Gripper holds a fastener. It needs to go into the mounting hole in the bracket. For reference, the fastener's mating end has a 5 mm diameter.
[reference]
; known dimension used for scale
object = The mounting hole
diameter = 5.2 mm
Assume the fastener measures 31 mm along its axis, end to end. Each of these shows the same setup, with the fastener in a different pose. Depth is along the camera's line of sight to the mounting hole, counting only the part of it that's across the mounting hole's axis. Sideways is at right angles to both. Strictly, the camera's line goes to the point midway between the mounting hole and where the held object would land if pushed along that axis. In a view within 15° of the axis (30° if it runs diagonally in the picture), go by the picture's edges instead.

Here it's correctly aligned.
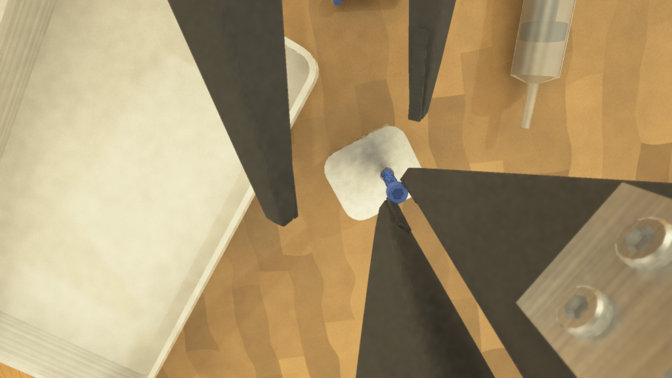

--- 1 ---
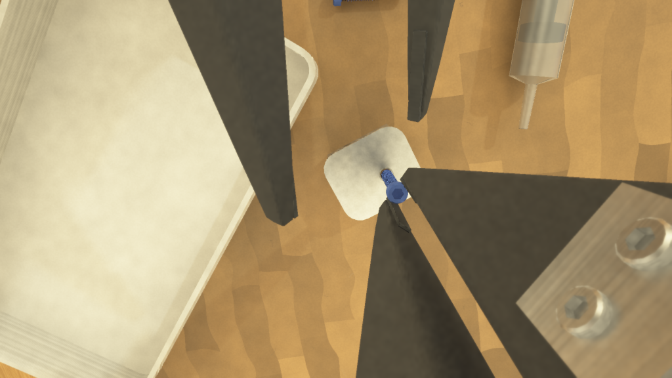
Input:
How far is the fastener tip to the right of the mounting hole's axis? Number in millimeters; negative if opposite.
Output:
0.1
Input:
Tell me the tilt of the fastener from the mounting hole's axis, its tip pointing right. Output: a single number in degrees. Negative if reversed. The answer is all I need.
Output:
0
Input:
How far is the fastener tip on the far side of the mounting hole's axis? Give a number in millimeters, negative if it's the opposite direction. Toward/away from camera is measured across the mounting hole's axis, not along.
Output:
0.0
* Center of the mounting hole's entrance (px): (386, 174)
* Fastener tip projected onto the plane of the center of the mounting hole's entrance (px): (386, 174)

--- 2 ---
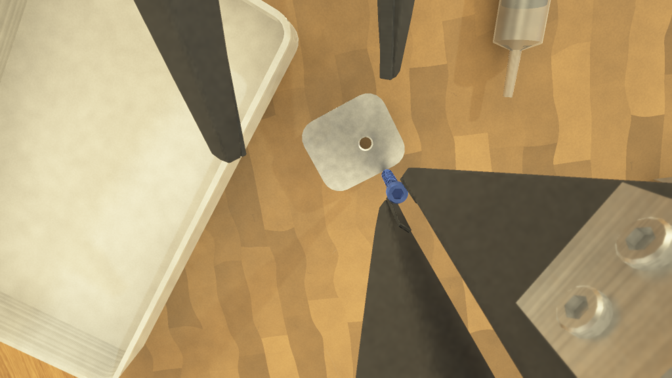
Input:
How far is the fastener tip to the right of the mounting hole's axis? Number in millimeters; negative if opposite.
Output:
9.6
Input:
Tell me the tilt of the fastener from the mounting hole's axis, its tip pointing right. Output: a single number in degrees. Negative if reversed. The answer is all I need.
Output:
-1
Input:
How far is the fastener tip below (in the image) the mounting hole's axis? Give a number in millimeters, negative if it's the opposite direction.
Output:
13.5
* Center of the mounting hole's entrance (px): (365, 143)
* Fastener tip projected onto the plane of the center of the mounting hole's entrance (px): (386, 174)

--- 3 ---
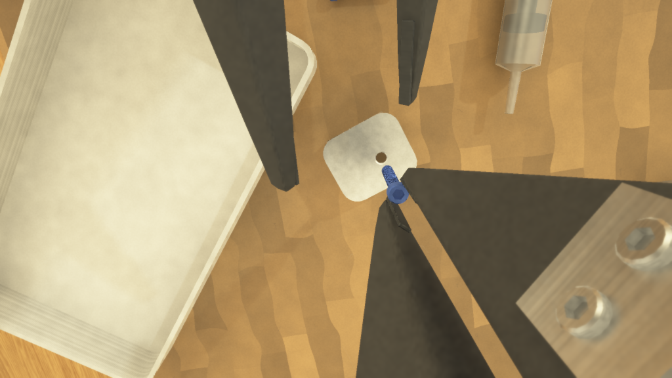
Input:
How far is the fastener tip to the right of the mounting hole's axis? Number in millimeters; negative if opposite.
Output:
0.9
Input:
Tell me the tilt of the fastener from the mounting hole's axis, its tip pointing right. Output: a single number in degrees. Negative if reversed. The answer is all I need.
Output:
0
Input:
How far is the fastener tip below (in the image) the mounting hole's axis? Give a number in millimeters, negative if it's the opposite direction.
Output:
2.7
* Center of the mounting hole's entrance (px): (381, 158)
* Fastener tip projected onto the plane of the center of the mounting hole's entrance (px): (383, 163)

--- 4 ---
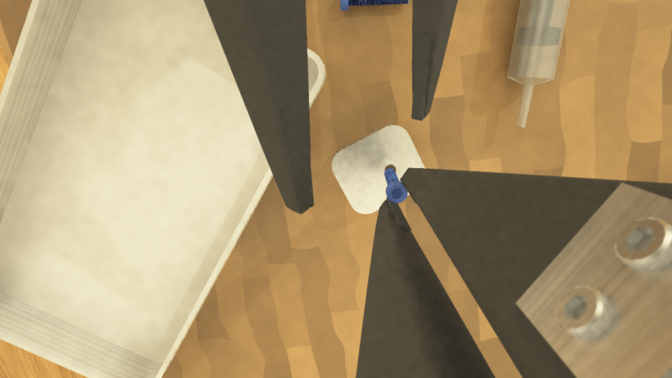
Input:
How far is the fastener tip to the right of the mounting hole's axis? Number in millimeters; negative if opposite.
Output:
-1.9
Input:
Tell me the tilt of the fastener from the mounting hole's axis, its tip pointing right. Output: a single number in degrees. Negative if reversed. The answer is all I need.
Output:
3
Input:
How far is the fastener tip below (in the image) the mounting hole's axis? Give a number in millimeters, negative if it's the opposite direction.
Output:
-1.0
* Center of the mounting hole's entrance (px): (390, 170)
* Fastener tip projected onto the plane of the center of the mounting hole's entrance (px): (386, 168)
